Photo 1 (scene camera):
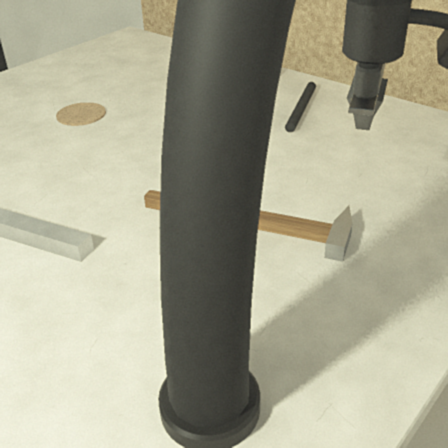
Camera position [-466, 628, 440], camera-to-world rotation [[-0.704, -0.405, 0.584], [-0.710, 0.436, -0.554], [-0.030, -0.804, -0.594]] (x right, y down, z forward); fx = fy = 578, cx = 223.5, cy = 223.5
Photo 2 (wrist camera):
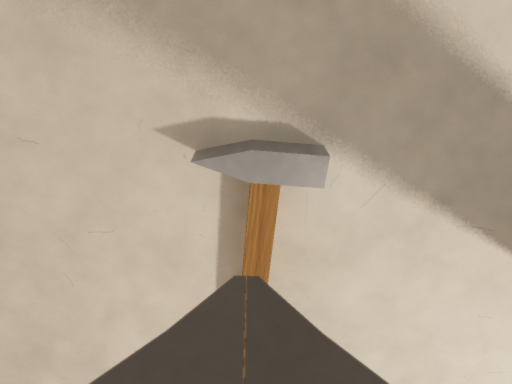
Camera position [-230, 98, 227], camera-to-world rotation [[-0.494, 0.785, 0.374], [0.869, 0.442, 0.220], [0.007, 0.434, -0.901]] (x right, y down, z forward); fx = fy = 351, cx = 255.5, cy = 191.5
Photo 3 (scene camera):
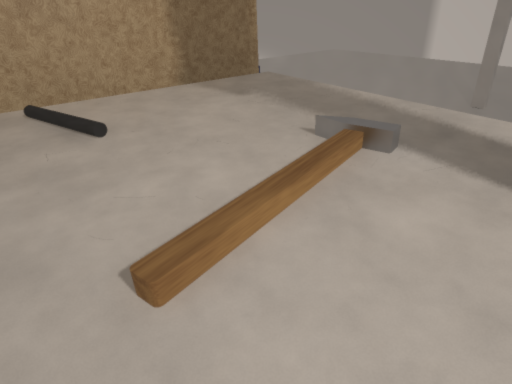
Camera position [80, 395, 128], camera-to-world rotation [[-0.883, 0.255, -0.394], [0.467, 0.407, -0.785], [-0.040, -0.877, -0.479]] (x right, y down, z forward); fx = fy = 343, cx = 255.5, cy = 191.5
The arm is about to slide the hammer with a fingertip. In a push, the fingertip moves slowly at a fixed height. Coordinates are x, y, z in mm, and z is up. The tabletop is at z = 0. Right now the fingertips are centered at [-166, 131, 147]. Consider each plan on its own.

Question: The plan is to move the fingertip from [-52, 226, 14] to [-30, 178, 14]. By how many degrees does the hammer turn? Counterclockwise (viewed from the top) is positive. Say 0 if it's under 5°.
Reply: -19

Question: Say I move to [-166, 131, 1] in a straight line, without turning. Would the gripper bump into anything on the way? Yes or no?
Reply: Yes

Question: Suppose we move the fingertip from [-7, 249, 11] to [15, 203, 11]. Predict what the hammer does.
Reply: It slides, and turns clockwise by about 15° (seen from above).
